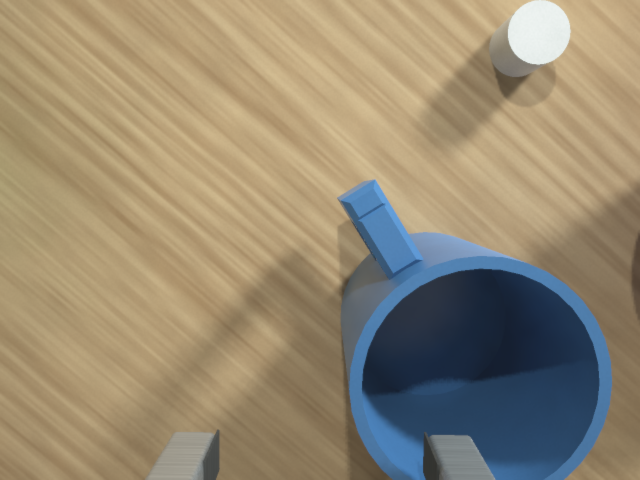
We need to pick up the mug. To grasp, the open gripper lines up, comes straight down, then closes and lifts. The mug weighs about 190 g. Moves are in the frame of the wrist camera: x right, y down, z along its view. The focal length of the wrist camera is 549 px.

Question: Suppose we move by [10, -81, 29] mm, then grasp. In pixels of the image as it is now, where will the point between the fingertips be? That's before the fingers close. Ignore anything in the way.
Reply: [353, 164]

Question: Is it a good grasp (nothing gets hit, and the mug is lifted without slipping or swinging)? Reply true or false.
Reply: false

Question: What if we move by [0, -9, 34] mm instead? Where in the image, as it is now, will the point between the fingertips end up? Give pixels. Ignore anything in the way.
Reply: [321, 384]

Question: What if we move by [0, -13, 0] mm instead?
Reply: [321, 402]
